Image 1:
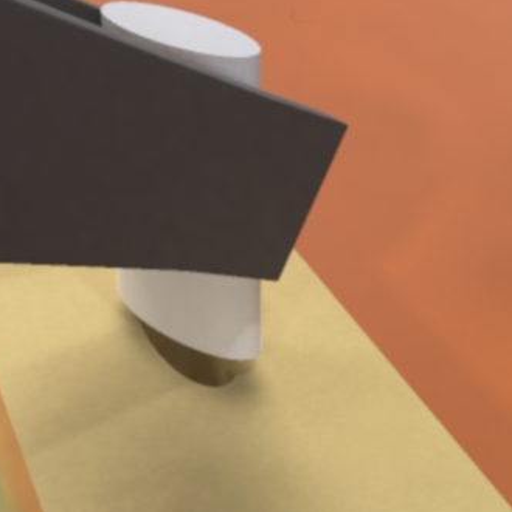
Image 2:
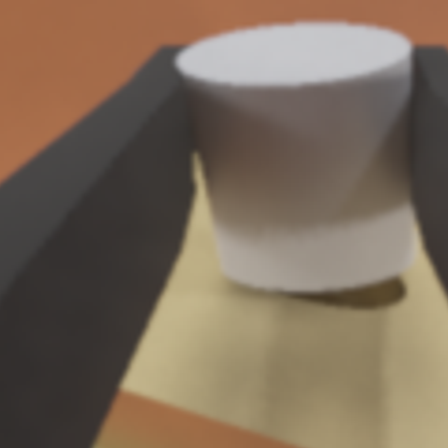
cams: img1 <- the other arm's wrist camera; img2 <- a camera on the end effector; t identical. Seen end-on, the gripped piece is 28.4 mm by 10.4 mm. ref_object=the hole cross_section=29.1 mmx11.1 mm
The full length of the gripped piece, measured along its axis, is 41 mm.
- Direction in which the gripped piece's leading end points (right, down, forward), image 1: [-0.02, 0.92, 0.40]
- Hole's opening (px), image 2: (311, 268)

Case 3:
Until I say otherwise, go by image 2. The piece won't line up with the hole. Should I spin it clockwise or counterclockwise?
Spin it 20° clockwise.
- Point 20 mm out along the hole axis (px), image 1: (183, 199)
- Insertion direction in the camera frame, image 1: [-0.04, 0.90, 0.44]

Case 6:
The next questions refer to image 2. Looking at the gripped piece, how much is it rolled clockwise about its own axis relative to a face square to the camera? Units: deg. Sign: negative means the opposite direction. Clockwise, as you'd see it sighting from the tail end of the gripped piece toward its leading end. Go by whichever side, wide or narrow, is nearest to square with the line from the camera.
5

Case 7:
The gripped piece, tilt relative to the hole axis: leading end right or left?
Right

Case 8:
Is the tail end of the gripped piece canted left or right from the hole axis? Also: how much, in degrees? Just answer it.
3° left
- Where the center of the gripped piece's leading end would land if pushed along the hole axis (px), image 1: (186, 331)
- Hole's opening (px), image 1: (184, 327)

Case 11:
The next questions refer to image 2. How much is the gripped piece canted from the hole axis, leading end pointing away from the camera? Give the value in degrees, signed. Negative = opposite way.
-1

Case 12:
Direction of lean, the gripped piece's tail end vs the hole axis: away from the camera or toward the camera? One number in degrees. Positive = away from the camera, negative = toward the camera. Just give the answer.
1
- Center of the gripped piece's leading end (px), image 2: (317, 260)
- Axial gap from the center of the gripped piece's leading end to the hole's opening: 2.7 mm
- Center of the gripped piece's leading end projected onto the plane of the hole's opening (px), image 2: (318, 271)

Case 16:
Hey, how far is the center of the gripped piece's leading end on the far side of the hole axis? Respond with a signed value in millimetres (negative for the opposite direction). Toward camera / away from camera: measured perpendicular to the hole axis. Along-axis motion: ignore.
-0.6
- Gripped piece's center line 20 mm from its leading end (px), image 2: (306, 168)
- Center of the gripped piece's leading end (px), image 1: (186, 315)
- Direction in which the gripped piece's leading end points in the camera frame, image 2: [0.08, 0.76, 0.64]
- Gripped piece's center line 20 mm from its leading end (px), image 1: (182, 182)
